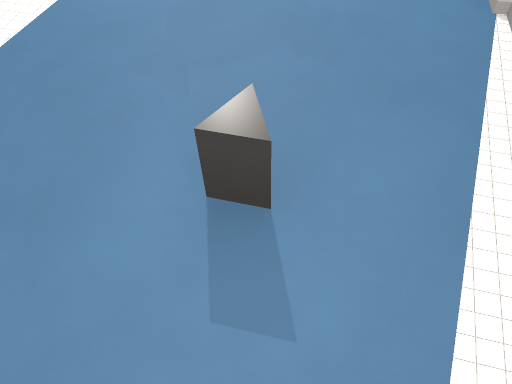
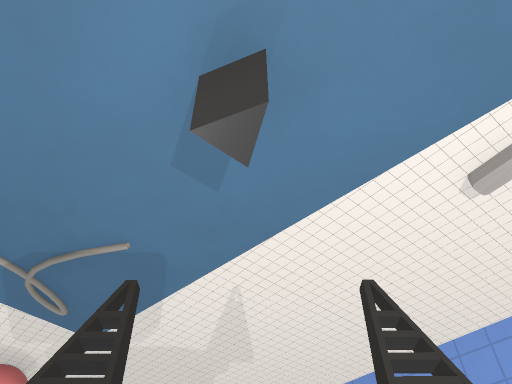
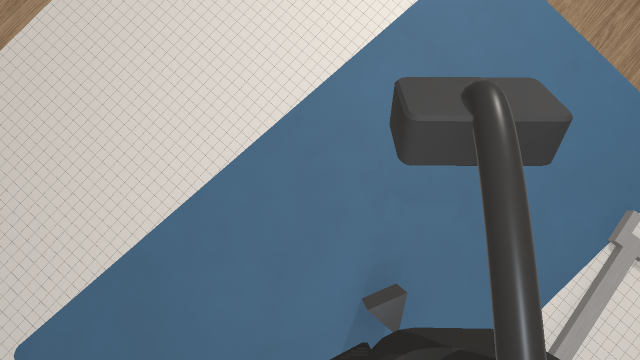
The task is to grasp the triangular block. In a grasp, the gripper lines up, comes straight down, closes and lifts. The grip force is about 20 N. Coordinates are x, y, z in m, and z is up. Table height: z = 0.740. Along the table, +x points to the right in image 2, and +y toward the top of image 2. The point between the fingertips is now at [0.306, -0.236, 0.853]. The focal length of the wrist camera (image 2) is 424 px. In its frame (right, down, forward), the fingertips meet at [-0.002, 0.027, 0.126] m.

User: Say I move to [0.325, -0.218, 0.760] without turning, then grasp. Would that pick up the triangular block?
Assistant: No.

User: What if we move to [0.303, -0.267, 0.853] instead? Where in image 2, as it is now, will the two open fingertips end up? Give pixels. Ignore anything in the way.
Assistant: [147, 335] and [337, 335]

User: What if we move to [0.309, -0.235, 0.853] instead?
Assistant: [150, 283] and [373, 283]

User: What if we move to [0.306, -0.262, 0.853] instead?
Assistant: [153, 327] and [347, 326]

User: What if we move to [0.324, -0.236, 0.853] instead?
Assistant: [200, 284] and [421, 283]
